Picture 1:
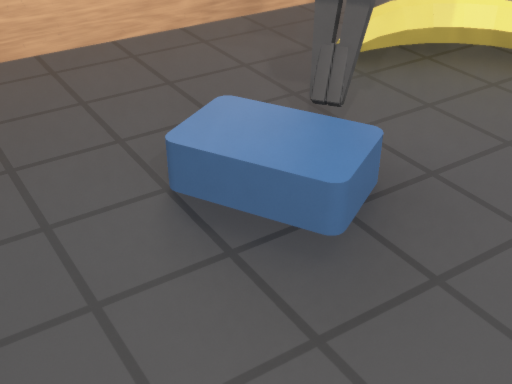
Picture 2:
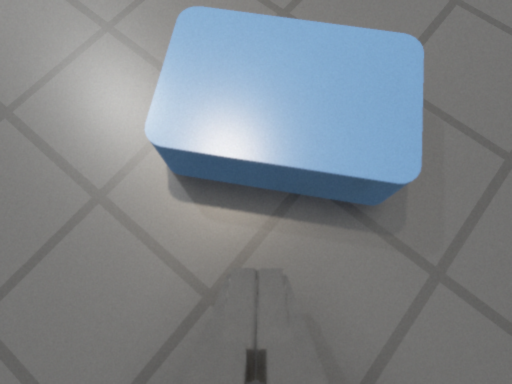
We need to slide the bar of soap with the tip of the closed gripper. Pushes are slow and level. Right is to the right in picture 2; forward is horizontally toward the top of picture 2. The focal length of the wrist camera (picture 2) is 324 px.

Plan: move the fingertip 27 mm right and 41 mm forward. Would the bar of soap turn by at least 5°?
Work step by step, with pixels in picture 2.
The push goes from [257, 281] to [337, 156].
In picture 2, it goes mostly up.
The center of mass is at [286, 107].
The push's line passes right of the center of mass.
Pushing up, right of the center of mass, turns it counterclockwise.
Answer: Yes

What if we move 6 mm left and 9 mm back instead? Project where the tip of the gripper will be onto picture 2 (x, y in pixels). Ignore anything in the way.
[236, 312]

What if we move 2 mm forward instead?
[257, 274]
